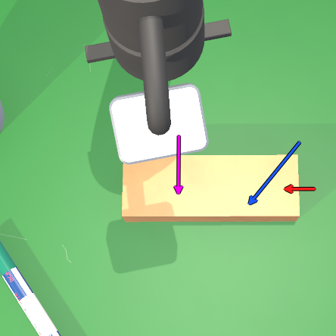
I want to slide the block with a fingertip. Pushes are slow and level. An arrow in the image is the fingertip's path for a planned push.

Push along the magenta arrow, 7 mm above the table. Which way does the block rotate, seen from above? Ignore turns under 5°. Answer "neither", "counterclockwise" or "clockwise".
counterclockwise

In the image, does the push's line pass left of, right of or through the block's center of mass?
Left of it

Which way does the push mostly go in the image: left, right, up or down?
down

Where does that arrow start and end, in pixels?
From (178, 136) to (178, 192)
